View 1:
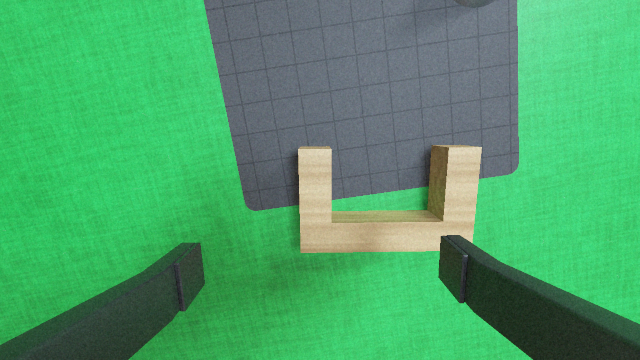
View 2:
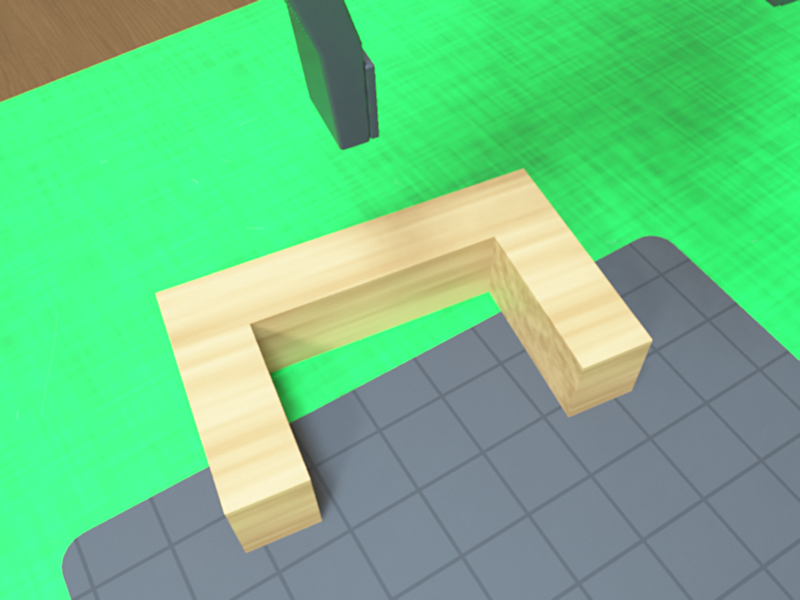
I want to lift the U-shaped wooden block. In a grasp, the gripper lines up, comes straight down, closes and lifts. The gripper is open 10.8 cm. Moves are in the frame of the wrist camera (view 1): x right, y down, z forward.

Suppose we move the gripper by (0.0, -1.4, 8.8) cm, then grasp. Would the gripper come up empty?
Yes

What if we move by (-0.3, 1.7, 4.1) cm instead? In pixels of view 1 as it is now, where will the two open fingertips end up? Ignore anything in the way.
(227, 270) and (404, 265)

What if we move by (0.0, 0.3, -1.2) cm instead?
(191, 278) and (451, 271)

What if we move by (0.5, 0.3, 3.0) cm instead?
(234, 253) and (424, 247)

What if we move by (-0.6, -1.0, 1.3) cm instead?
(202, 236) and (416, 230)

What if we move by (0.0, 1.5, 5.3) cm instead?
(238, 261) and (403, 256)

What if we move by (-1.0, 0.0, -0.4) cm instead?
(177, 265) and (420, 258)

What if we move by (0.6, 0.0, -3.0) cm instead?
(183, 290) and (495, 281)
